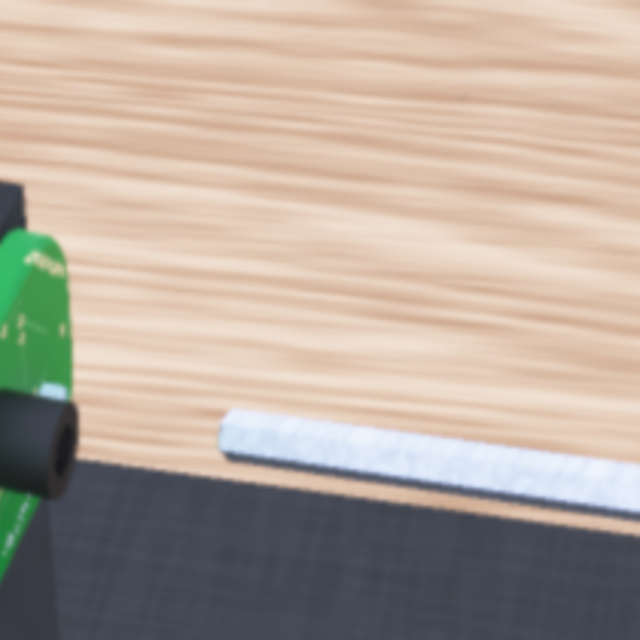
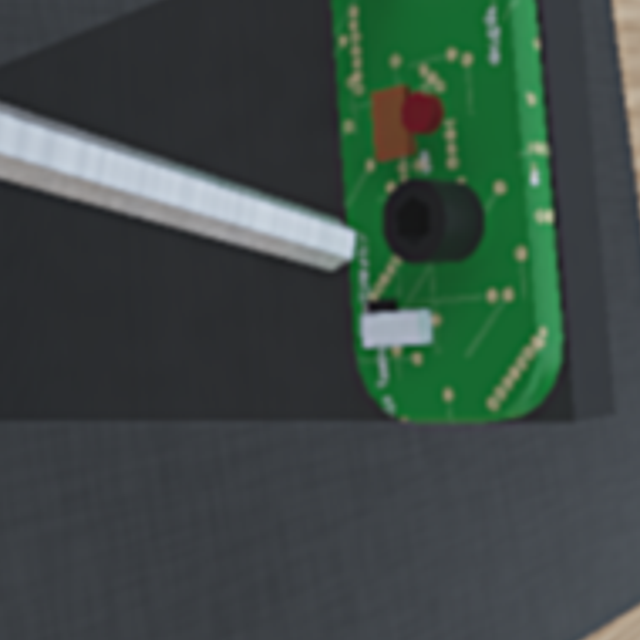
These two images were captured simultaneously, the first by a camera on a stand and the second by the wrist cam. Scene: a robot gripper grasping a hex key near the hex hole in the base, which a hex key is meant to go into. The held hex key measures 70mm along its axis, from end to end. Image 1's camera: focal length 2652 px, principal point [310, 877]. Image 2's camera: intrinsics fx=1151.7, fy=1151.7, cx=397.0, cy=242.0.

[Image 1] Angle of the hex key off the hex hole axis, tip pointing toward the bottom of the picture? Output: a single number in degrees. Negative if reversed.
3

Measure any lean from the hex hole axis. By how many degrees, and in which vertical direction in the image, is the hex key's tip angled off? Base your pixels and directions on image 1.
3° down
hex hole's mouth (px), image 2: [412, 220]
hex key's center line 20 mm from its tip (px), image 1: [420, 462]
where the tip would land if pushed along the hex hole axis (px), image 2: [437, 246]
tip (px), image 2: [336, 245]
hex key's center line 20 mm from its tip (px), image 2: [205, 204]
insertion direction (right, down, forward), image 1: [-0.96, -0.22, 0.15]
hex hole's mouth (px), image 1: [63, 451]
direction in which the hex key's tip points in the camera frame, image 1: [-0.90, -0.19, 0.39]
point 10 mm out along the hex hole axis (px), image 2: [349, 218]
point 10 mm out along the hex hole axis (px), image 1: [163, 471]
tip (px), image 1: [227, 435]

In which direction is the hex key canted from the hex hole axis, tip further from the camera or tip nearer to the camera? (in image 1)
further

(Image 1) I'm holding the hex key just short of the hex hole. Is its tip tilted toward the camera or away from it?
Away from the camera.
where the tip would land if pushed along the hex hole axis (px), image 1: [72, 404]

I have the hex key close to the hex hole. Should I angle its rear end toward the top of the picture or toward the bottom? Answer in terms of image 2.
Bottom
